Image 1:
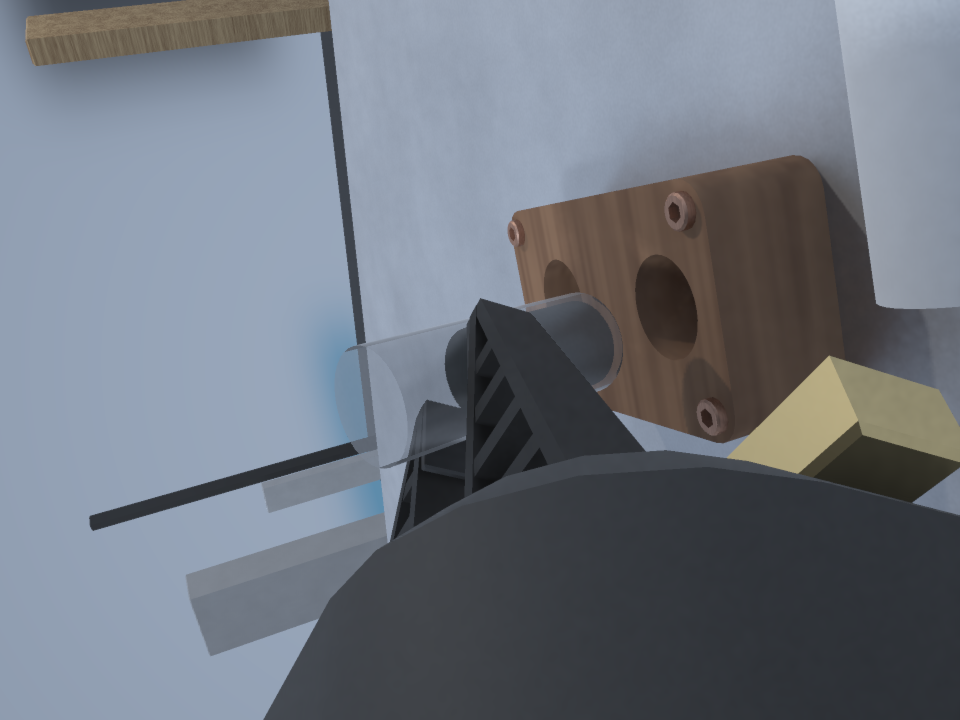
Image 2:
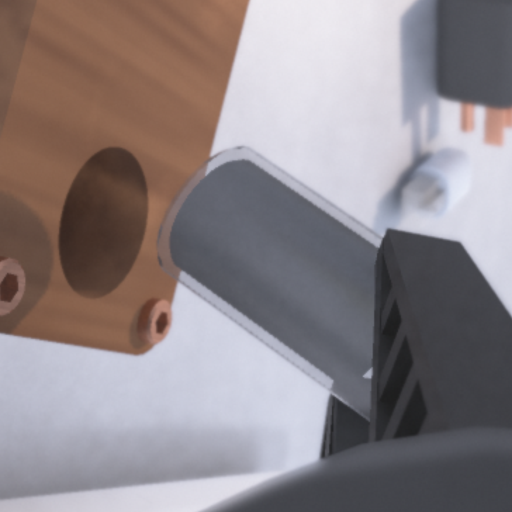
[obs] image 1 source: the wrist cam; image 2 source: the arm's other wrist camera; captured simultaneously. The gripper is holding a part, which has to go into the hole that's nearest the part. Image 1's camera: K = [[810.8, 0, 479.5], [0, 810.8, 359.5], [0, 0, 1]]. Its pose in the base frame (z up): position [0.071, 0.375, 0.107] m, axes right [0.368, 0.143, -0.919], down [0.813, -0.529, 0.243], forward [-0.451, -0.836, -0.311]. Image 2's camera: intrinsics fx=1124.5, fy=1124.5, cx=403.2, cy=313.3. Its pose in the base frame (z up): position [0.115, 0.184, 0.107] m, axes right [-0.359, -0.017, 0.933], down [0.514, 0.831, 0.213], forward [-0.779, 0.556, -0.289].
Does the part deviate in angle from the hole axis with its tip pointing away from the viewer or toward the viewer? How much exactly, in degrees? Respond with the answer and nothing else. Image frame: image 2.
toward, 1 degree
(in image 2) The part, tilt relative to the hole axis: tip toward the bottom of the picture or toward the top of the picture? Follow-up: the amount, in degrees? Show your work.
Tip at (204, 207)
20 mm back along its center line: (329, 294)
If it were straight, that would be at (351, 238)
The difference has a component of 60.2 px toward the bottom of the picture
At about 8.28 px/mm, that's 60.2 / 8.28 = 7.3 mm
Its rear end leans asin(7.3 / 20) = 21° that way, so its tip points toward the top of the picture
Final answer: up, 21 degrees
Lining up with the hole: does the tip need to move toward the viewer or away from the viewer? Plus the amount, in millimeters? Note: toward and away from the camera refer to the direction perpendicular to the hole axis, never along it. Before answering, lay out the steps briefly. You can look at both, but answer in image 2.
Image 2: tip at (204, 207), hole at (106, 223)
Image 1: tip at (586, 341), hole at (664, 307)
Let g be the gap along the axis, d the offset away from image 2's camera, and s the offset downward in image 2
s ≈ -4.7 mm
In image 2 it looks 11.3 mm out along the axis: 0.85 g + 0.53 d + 0.01 s = 11.3
In image 1 it looks 2.4 mm across the axis (down is positive): -1.0 d + 0.08 s = 2.4
Solving: g = 15.1 mm, d = -2.8 mm
Final answer: away, 2.8 mm
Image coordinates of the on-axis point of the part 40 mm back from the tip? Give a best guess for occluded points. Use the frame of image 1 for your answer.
(418, 392)
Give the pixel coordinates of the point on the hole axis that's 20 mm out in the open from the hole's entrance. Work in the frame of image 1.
(570, 332)
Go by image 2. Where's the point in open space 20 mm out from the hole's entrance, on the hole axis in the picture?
(241, 253)
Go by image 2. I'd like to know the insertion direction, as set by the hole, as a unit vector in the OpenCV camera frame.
[-0.93, -0.21, 0.29]
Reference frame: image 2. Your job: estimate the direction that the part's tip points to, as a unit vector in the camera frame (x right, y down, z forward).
[-0.80, -0.55, 0.24]
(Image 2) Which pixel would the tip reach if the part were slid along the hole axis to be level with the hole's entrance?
(101, 185)
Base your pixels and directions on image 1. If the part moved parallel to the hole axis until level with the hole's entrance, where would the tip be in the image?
(654, 323)
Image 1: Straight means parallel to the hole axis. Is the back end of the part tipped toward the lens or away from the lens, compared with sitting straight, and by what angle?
Toward the lens, 21°
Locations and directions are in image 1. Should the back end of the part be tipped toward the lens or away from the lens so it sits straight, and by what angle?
Away from the lens, 21°
